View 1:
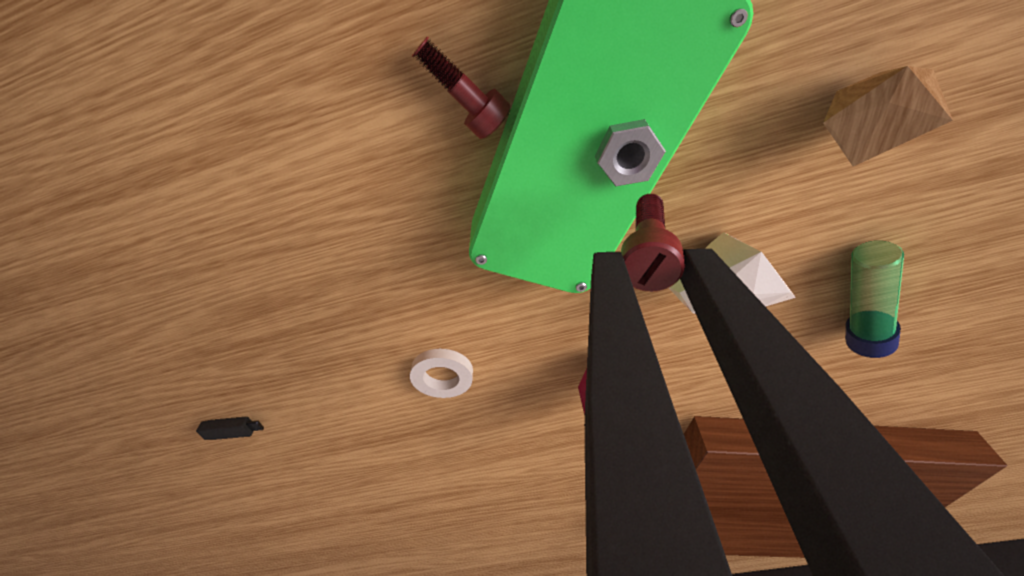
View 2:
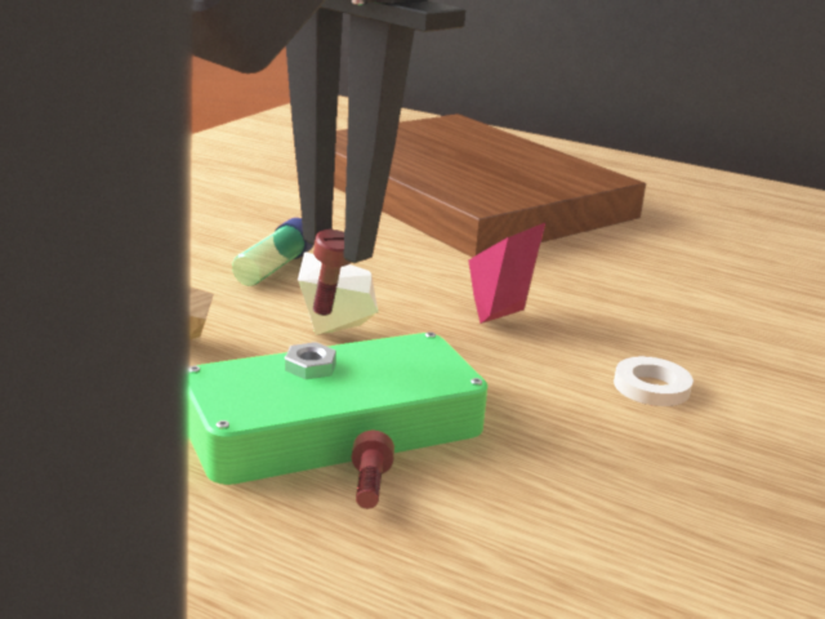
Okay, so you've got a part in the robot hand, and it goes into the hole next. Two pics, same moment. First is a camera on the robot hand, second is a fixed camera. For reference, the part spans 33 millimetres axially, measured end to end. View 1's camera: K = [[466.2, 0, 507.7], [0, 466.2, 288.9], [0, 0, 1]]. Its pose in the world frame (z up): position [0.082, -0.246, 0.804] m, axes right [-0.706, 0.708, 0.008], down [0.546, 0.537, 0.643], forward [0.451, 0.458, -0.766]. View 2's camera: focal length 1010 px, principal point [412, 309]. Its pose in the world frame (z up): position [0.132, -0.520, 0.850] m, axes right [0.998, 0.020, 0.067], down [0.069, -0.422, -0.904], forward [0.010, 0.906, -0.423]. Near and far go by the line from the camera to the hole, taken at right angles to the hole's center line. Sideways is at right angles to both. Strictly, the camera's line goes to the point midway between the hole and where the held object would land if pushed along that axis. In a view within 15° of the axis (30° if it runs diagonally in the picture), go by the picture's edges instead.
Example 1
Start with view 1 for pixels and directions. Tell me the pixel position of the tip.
[649, 204]
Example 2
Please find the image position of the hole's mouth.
[631, 158]
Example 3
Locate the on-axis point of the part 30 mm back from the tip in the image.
[651, 263]
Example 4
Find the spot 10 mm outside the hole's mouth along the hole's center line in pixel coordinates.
[638, 172]
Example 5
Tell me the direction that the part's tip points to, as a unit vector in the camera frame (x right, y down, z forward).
[0.21, -0.62, 0.75]
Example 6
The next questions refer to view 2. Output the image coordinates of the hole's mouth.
[311, 353]
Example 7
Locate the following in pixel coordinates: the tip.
[322, 310]
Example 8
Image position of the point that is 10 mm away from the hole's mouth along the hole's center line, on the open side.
[311, 330]
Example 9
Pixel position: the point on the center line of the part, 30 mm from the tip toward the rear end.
[335, 245]
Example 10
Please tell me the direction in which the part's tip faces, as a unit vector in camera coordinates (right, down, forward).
[-0.21, 0.80, 0.56]
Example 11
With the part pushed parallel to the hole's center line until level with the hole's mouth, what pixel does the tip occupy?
[321, 344]
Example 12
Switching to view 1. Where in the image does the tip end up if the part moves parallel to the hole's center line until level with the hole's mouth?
[638, 181]
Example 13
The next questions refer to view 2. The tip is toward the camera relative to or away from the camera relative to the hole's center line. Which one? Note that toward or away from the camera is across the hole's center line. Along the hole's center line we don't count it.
away
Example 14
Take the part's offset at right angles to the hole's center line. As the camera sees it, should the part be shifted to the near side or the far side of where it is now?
the near side
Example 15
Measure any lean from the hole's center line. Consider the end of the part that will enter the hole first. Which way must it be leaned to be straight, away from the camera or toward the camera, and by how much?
Toward the camera, 10°
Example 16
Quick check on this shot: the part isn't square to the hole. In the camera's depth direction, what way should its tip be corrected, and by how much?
Toward the camera, 10°
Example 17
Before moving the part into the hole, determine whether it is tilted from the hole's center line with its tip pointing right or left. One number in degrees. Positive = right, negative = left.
-8
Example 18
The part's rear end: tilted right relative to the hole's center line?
yes
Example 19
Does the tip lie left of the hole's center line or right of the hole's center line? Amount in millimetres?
right, 3.8 mm
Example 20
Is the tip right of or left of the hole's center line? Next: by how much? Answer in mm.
right, 3.8 mm
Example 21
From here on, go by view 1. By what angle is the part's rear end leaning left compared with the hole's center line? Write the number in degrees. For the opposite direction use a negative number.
11
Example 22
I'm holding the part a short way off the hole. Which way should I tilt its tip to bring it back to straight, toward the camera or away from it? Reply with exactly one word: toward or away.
toward
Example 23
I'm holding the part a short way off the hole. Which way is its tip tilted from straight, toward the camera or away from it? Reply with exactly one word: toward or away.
away
